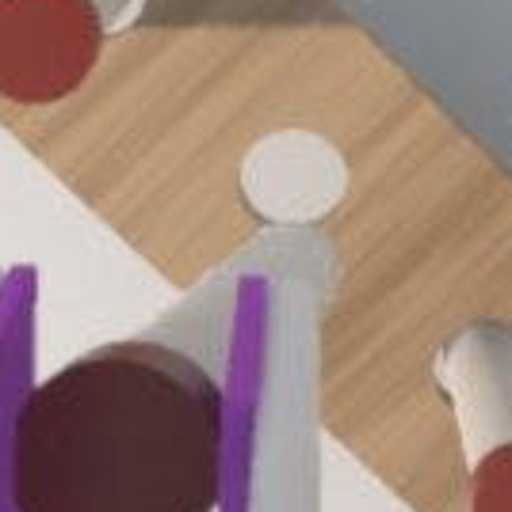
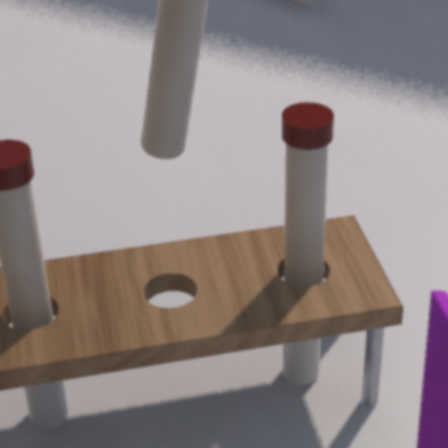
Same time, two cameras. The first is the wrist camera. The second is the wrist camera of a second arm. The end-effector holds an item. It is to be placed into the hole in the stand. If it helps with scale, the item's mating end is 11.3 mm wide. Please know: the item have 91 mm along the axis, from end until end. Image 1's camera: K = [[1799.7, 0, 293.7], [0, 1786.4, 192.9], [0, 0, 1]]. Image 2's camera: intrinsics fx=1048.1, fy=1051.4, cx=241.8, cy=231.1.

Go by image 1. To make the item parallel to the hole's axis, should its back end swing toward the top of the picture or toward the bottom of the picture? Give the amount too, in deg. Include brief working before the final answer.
Leading end at (292, 269)
50 mm back along its center line: (219, 348)
If it were straight, that would be at (286, 428)
The difference has a component of 77.0 px toward the top of the picture
At about 11.09 px/mm, that's 77.0 / 11.09 = 6.9 mm
Its back end leans asin(6.9 / 50) = 8° that way, so its leading end points toward the bottom of the picture
Final answer: down, 8°
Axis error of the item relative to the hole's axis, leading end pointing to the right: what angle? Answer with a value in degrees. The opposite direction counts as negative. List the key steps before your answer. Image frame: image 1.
Leading end at (292, 269)
50 mm back along its center line: (219, 348)
If it were straight, that would be at (286, 428)
The difference has a component of 66.8 px to the left
At about 11.79 px/mm, that's 66.8 / 11.79 = 5.7 mm
Its back end leans asin(5.7 / 50) = 7° that way, so its leading end points to the right
Final answer: 7
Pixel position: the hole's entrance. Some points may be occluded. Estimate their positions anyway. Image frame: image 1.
(293, 183)
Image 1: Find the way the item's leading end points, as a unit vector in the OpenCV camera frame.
[0.12, -0.09, 0.99]
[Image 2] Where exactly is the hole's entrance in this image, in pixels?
(170, 290)
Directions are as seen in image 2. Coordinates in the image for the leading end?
(162, 148)
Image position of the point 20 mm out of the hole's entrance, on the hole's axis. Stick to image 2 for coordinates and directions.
(166, 232)
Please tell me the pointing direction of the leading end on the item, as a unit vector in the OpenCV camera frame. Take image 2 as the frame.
[-0.16, 0.81, 0.57]
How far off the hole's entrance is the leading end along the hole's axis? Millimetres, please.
46.7 mm
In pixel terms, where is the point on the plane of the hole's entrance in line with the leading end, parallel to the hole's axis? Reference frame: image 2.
(172, 291)
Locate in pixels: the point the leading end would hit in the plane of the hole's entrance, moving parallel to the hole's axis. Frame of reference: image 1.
(295, 177)
